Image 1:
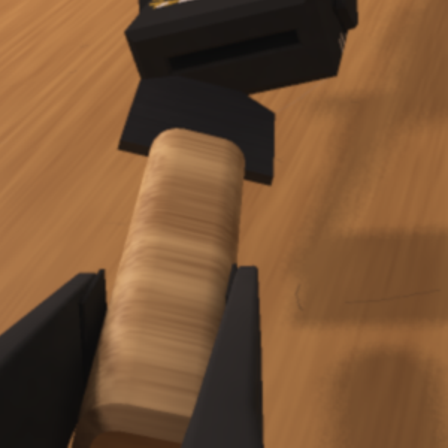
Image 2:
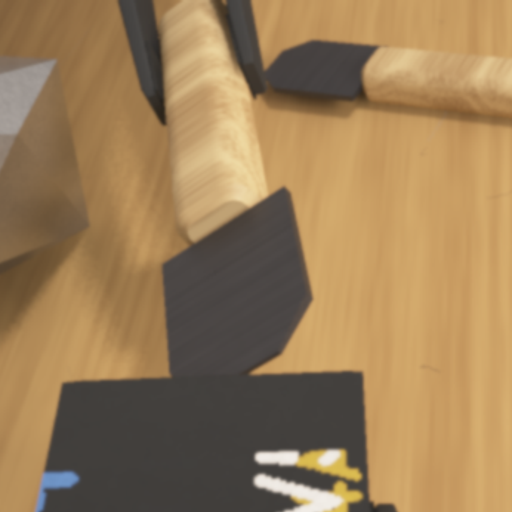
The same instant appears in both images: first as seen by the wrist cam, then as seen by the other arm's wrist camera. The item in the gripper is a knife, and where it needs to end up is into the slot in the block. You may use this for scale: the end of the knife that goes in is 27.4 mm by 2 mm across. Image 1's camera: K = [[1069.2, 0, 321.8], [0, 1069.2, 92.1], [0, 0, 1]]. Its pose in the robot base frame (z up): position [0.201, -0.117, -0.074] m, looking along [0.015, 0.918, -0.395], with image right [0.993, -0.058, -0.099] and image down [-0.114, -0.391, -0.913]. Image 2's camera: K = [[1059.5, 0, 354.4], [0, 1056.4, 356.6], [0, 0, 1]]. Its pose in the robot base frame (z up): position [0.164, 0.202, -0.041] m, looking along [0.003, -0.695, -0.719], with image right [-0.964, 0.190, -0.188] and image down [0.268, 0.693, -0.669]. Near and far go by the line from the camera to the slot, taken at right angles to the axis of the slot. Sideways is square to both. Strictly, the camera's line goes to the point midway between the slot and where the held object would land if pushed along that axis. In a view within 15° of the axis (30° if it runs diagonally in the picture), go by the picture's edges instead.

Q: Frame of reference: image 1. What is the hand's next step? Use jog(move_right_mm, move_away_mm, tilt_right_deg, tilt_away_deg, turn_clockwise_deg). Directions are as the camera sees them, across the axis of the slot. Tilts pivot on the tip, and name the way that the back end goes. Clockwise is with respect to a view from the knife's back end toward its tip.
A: jog(0.9, -5.2, -7, 4, -31)
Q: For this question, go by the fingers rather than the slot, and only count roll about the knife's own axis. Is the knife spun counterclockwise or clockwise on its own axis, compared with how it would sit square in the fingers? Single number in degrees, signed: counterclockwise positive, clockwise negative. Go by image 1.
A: -17.6
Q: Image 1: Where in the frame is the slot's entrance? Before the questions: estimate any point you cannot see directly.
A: (232, 51)
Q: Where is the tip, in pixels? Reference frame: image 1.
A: (209, 85)
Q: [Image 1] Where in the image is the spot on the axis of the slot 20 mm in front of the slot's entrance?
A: (213, 88)
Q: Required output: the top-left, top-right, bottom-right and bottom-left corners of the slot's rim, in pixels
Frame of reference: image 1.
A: (167, 59), (294, 30), (299, 44), (171, 72)
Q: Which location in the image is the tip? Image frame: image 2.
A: (244, 373)
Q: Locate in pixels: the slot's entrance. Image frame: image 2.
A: (212, 406)
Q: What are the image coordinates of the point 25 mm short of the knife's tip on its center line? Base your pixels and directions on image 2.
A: (230, 268)
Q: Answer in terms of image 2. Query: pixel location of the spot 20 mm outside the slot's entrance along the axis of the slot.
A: (219, 310)
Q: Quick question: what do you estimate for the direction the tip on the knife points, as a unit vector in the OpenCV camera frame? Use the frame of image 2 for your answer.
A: [0.17, 0.71, -0.68]
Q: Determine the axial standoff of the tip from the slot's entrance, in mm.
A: 9 mm
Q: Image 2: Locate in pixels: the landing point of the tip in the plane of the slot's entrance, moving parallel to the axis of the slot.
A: (242, 418)
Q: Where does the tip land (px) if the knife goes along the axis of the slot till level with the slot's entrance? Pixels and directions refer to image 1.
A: (218, 69)
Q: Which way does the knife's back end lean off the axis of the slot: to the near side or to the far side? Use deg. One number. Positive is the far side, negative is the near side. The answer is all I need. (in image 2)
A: +2.6
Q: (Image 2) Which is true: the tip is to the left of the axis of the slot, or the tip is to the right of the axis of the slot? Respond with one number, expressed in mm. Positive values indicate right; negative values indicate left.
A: +5
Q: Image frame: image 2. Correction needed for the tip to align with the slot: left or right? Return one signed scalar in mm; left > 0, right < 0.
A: +5
